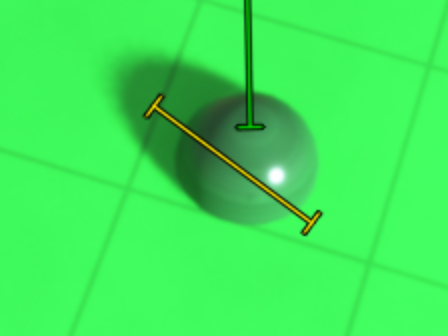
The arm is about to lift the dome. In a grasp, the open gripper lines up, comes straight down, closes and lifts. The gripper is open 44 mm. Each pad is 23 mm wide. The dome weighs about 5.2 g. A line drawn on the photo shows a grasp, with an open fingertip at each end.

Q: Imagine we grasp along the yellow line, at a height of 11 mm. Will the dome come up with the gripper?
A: No
